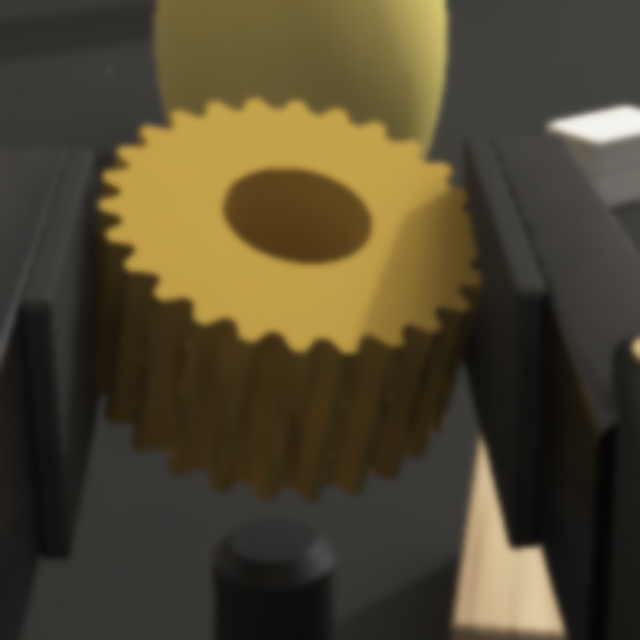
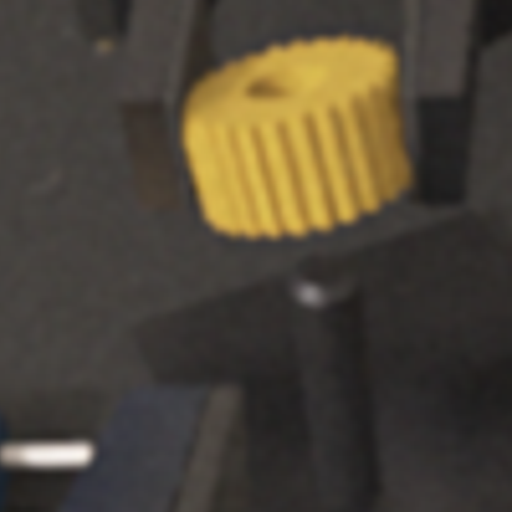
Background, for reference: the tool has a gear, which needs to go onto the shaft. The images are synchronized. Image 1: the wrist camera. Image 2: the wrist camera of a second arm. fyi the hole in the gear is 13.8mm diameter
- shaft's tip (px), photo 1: (272, 539)
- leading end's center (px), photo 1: (267, 361)
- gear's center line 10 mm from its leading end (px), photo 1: (283, 284)
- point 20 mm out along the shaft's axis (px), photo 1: (268, 355)
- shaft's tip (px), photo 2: (322, 270)
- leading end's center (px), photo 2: (313, 187)
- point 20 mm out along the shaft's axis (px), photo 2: (311, 184)
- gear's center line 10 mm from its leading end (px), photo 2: (298, 130)
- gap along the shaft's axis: 19 mm
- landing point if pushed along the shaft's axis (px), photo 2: (323, 270)
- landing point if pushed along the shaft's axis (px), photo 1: (271, 539)
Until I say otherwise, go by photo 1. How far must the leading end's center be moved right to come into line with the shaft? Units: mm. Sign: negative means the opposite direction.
0
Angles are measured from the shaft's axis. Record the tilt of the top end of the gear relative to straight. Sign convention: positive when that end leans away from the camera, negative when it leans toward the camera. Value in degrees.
-20°
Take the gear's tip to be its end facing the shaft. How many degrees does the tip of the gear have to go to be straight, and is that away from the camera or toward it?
20°, toward the camera
